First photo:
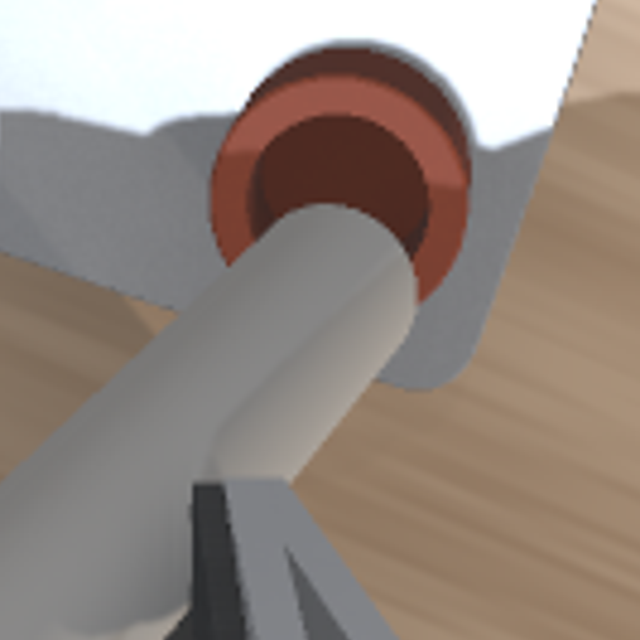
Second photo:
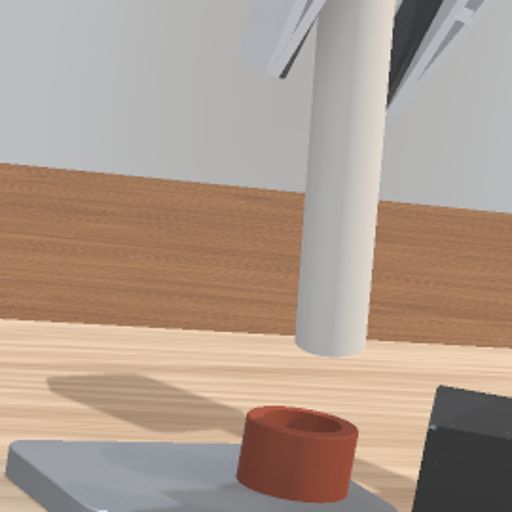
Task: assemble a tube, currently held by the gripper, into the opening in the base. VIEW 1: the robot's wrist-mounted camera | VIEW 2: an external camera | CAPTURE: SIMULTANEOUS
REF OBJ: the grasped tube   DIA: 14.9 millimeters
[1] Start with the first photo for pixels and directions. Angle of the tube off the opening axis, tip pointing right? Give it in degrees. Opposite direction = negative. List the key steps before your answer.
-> Tip at (333, 288)
50 mm back along its center line: (109, 532)
If it were straight, that would be at (275, 493)
The difference has a component of 167.5 px left
At about 14.86 px/mm, that's 167.5 / 14.86 = 11.3 mm
Its back end leans asin(11.3 / 50) = 13° that way, so its tip points right
Answer: 13

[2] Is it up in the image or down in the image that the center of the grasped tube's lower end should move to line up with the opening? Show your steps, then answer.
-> Tip at (333, 288), opening at (337, 205)
Gap along the axis ≈ 18.4 mm
Pushed straight in, it lands at (348, 234)
Its miss has a component of 28.4 px down in the image
Scale that way ≈ 10.52 px/mm
Offset = 28.4 / 10.52 = 2.7 mm
Answer: Up

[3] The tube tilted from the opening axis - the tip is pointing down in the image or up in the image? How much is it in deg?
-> 5 degrees up

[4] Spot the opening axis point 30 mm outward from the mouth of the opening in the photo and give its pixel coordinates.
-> (310, 293)

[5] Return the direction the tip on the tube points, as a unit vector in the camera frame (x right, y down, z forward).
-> [0.43, -0.33, 0.84]

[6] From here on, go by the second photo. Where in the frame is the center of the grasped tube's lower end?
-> (330, 342)

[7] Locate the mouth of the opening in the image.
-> (302, 421)

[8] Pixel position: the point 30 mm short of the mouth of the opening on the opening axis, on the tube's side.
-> (326, 287)

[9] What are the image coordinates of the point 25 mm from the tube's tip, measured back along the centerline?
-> (338, 234)

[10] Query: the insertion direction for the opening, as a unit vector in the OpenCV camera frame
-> [-0.11, 0.95, 0.28]

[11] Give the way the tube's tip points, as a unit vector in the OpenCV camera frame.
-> [0.03, 0.88, 0.47]

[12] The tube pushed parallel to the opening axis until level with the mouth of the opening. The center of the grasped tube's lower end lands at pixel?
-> (315, 424)
